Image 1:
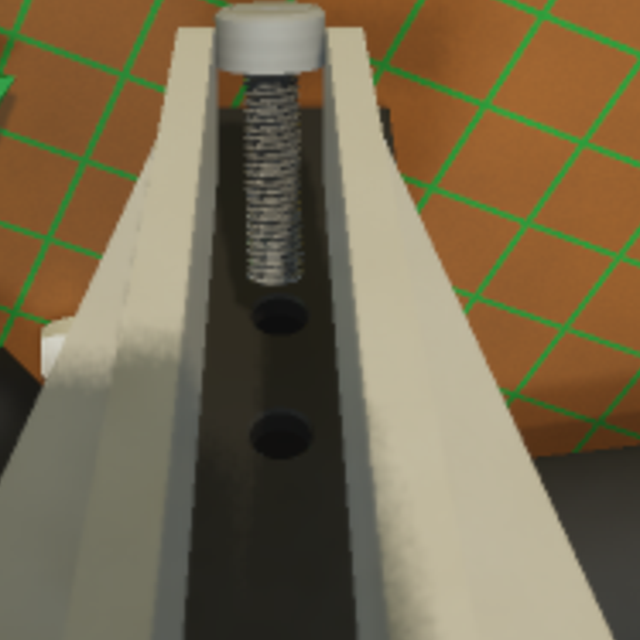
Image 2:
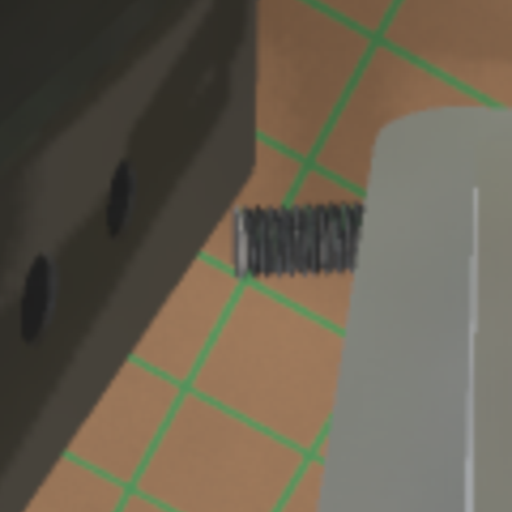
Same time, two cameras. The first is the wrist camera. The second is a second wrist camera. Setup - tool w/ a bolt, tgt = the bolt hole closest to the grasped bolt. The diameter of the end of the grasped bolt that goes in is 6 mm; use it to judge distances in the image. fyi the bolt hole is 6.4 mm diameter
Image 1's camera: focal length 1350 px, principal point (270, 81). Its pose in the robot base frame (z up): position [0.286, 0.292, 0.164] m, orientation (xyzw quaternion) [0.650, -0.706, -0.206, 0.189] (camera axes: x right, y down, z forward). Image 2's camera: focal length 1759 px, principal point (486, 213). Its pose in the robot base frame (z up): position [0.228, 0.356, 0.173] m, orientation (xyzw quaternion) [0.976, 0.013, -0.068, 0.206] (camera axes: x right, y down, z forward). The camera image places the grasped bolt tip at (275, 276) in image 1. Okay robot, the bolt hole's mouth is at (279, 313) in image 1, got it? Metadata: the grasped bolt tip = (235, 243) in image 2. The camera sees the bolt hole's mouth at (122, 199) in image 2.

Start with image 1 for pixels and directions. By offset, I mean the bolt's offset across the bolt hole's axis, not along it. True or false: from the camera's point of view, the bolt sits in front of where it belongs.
True

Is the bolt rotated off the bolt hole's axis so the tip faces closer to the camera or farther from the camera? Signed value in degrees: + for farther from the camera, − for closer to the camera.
-21

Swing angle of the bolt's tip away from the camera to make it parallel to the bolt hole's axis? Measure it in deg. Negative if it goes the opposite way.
21
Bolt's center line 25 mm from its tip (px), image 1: (270, 46)
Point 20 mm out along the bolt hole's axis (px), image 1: (280, 174)
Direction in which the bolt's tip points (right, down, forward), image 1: [0.02, 0.98, 0.19]
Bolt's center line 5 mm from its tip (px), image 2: (299, 240)
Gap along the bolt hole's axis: 11.1 mm
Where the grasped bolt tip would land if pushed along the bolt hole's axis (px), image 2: (95, 224)
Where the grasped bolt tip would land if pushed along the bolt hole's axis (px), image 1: (275, 352)
